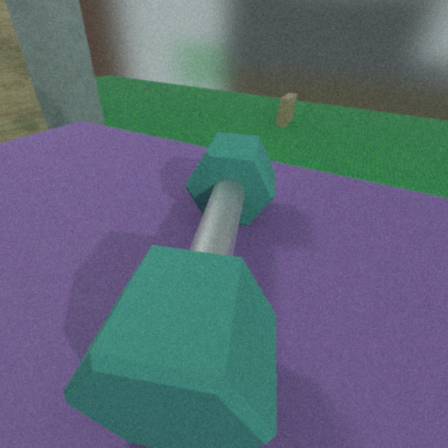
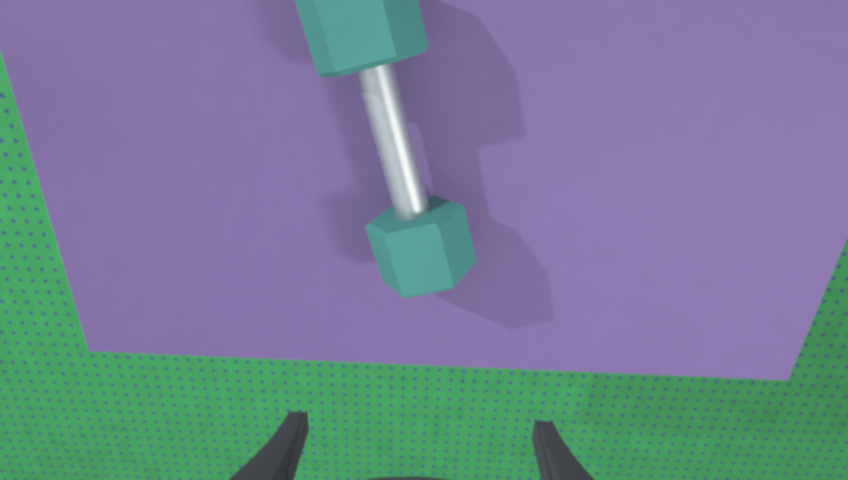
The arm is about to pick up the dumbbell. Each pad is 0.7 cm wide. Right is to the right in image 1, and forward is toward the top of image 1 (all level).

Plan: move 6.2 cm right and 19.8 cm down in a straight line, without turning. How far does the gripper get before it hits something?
About 19.2 cm
